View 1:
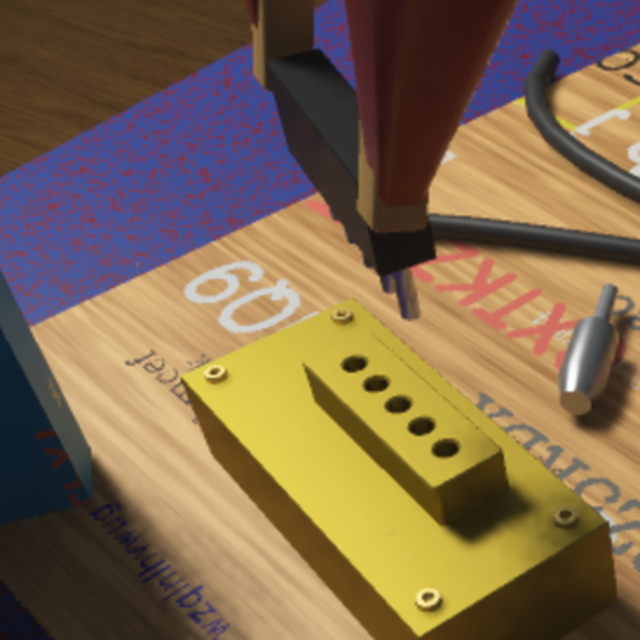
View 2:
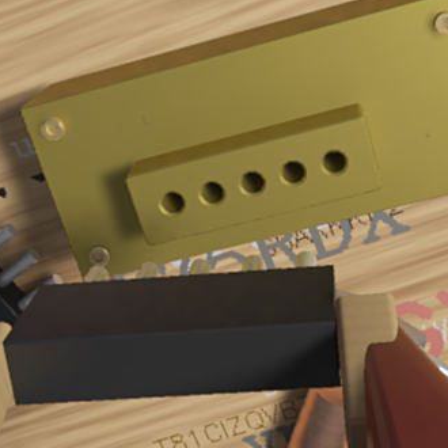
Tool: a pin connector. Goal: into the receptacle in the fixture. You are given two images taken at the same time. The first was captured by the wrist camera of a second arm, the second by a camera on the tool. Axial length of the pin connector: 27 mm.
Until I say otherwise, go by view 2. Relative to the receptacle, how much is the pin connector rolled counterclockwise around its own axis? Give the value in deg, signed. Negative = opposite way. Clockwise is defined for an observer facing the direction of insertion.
-10

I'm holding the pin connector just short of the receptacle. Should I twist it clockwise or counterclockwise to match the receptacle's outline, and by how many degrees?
Counterclockwise, 10 degrees.

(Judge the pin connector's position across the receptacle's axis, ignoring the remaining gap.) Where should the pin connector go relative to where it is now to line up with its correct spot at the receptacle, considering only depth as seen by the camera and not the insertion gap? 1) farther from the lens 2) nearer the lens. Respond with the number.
2

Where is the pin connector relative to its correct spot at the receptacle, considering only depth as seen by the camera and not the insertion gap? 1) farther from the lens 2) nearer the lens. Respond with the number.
1
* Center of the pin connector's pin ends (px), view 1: (373, 263)
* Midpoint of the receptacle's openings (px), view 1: (398, 404)
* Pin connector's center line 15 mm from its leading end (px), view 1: (354, 182)
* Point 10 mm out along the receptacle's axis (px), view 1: (387, 362)
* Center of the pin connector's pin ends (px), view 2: (201, 267)
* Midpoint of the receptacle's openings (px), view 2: (252, 183)
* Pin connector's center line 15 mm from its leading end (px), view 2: (185, 316)
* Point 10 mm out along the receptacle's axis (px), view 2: (248, 202)
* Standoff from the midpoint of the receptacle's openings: 34 mm
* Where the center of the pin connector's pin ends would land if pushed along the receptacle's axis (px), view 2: (223, 189)
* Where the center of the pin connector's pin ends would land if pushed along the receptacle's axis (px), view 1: (413, 419)

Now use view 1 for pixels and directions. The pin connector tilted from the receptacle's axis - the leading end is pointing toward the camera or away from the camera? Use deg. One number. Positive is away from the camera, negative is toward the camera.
1
